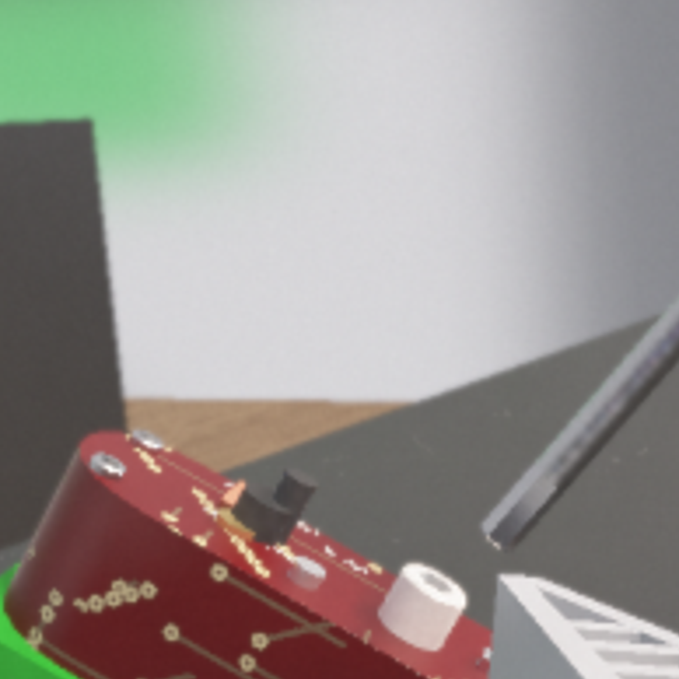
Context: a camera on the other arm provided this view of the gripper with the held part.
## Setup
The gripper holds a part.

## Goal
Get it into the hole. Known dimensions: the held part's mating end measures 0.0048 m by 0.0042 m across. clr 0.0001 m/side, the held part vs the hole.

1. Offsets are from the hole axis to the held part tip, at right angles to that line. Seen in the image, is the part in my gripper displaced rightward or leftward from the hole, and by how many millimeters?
Rightward, 3.4 mm
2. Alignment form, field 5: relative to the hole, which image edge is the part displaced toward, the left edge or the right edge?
Right edge
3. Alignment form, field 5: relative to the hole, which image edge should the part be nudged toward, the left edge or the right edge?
Left edge
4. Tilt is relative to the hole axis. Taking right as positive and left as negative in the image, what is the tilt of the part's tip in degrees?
-10°
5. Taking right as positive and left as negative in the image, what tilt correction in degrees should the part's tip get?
10°
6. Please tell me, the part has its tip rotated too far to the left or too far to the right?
Too far to the left.
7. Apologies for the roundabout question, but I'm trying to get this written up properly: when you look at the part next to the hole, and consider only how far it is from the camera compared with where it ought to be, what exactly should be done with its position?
Move it farther from the camera
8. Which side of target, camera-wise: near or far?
Near.
